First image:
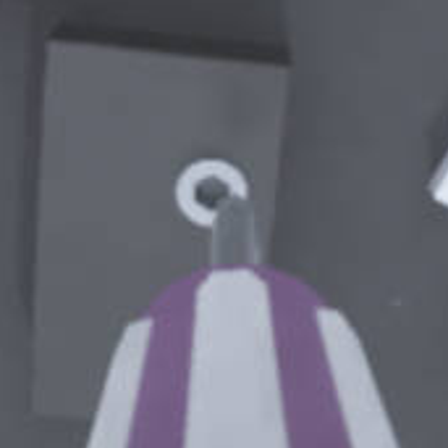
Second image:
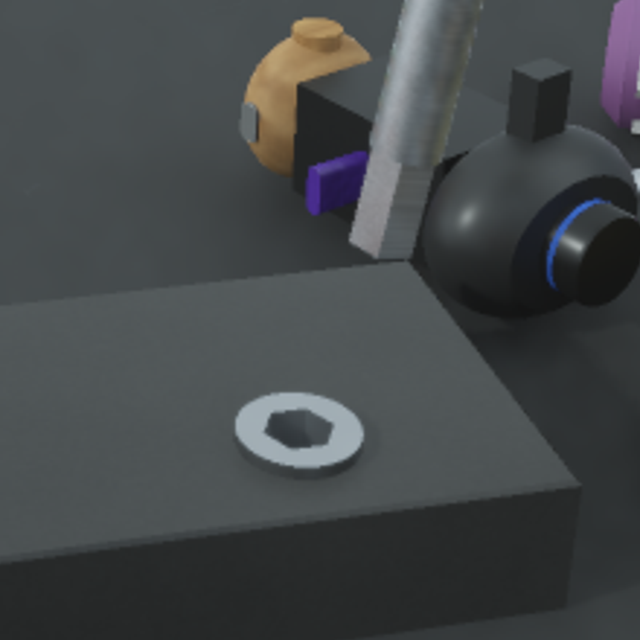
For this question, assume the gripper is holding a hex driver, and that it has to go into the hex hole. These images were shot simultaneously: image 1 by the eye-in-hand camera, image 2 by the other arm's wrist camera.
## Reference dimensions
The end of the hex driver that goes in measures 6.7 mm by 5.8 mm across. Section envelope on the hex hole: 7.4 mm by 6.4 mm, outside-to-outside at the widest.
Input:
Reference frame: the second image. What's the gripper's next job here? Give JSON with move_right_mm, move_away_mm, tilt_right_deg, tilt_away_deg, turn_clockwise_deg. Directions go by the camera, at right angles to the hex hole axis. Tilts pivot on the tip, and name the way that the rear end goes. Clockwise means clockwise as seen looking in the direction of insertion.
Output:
{"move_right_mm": -6.6, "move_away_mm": 1.5, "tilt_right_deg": -9, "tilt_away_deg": -3, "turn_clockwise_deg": 2}
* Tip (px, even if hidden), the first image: [233, 212]
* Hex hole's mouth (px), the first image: [211, 193]
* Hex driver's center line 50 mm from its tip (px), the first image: [236, 300]
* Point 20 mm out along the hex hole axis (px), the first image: [207, 236]
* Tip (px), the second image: [381, 245]
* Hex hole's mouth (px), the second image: [298, 428]
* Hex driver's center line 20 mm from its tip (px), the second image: [431, 50]
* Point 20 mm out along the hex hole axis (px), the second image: [309, 253]
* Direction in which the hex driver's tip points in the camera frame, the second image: [-0.15, 0.91, 0.38]
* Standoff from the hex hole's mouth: 22.4 mm
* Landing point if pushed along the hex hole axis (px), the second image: [365, 444]
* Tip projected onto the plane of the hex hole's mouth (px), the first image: [236, 166]
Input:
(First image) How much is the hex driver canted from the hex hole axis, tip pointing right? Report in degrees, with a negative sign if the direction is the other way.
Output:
-1
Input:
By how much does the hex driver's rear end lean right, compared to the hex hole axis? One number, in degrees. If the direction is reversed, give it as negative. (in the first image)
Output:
1
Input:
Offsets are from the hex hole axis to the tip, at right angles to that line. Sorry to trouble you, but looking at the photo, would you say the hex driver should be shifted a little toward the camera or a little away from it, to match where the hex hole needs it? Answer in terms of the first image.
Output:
away
